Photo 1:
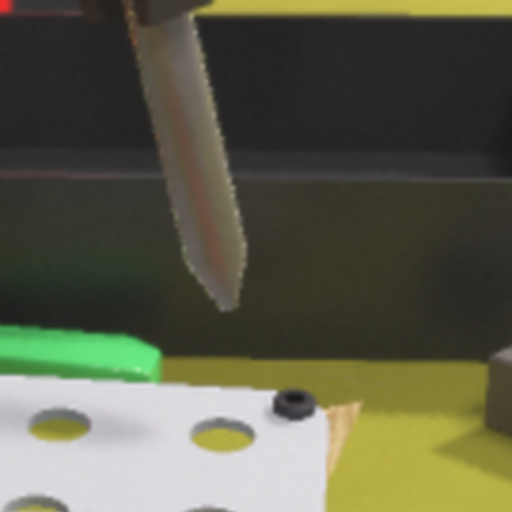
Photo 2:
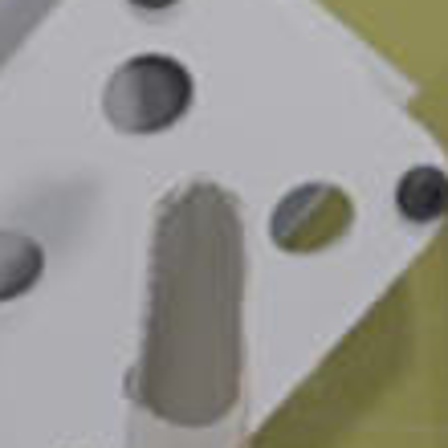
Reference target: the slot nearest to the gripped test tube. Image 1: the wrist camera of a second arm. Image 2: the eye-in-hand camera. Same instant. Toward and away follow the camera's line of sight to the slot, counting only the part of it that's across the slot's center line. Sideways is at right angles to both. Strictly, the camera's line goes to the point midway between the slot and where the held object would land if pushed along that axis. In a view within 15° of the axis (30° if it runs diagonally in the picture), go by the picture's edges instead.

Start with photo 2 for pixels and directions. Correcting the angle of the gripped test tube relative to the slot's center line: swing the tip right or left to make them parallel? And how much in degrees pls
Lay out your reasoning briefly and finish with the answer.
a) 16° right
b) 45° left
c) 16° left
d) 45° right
Tip at (205, 180)
30 mm back along its center line: (192, 365)
If it were straight, that would be at (296, 334)
The difference has a component of 105.3 px left
At about 12.39 px/mm, that's 105.3 / 12.39 = 8.5 mm
Its back end leans asin(8.5 / 30) = 16° that way, so its tip points right
=> c

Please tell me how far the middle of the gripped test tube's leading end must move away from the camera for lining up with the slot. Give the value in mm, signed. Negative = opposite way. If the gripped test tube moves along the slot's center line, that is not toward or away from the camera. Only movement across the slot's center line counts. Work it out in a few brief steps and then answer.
Photo 2: tip at (205, 180), slot at (149, 98)
Photo 1: tip at (228, 308), slot at (222, 435)
Let g be the gap along the axis, d the offset away from photo 2's camera, and s the offset to the right in photo 2
s ≈ 0.6 mm
In photo 2 it looks 9.6 mm out along the axis: 0.43 g + 0.9 d = 9.6
In photo 1 it looks 19.1 mm out along the axis: 0.86 g - 0.47 d - 0.21 s = 19.1
Solving: g = 22.3 mm, d = 0.0 mm
=> 0.0
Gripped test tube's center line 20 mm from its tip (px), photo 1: (199, 183)
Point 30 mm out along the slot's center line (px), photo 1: (225, 263)
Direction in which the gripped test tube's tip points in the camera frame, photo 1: [0.24, 0.94, 0.22]
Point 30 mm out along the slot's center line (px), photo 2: (219, 218)
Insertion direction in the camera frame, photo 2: [-0.27, -0.35, 0.90]
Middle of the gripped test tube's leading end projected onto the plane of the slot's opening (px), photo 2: (154, 94)
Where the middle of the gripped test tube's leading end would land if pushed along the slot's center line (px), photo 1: (226, 435)
